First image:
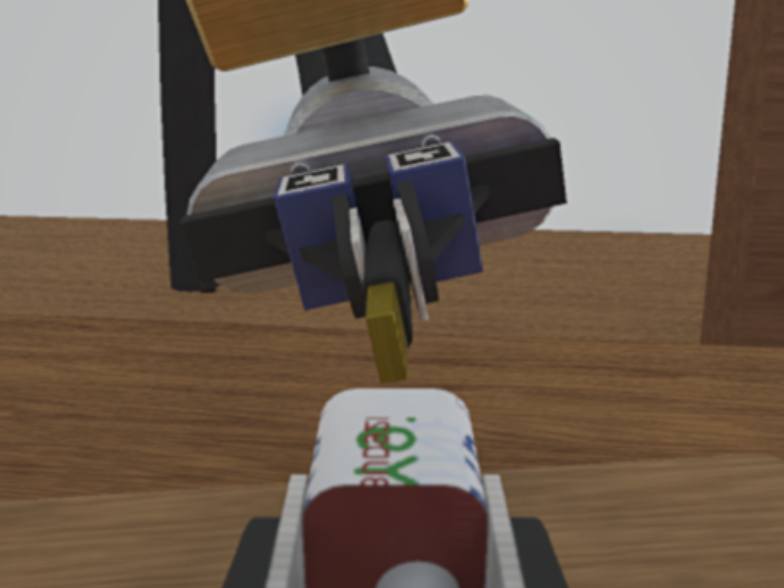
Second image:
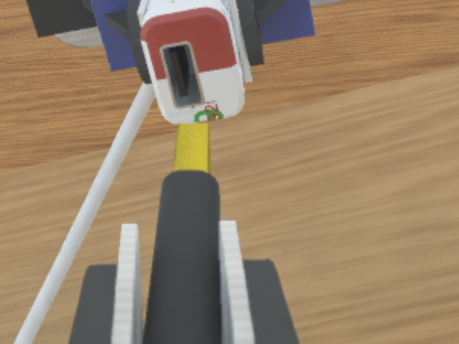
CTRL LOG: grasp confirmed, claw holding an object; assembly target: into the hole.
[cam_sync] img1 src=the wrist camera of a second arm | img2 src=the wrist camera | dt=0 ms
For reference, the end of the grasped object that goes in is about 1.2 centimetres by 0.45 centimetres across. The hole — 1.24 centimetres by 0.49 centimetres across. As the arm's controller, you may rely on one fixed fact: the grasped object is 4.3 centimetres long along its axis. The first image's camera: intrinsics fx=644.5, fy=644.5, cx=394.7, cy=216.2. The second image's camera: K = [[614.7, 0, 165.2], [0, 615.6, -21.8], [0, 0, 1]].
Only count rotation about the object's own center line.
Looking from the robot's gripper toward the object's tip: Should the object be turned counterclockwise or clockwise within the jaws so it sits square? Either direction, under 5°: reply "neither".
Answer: neither
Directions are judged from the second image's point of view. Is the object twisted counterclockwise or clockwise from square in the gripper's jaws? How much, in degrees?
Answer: 0°
